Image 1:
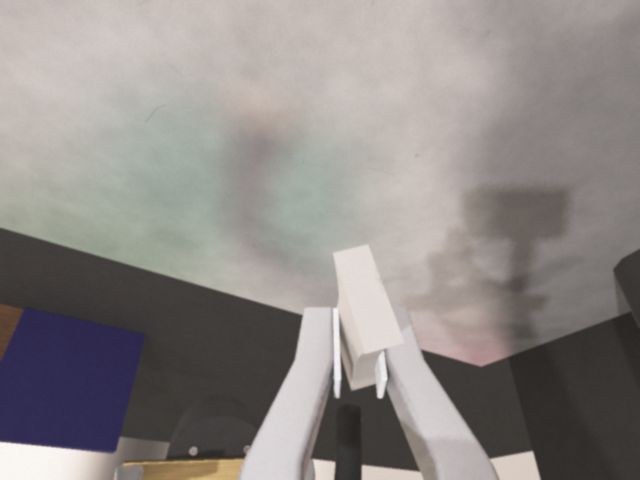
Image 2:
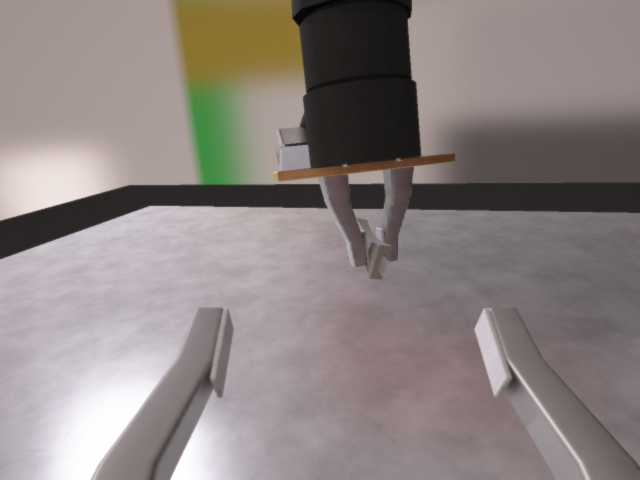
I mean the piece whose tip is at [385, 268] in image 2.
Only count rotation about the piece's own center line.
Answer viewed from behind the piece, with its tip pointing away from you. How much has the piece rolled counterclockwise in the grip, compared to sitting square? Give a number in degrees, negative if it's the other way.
15
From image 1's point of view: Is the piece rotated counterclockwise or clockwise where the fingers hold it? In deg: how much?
15 degrees counterclockwise
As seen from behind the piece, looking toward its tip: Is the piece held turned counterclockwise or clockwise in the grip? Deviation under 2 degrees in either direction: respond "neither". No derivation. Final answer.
counterclockwise
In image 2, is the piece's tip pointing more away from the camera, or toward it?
toward
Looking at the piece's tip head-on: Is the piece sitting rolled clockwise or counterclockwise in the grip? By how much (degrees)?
15 degrees clockwise
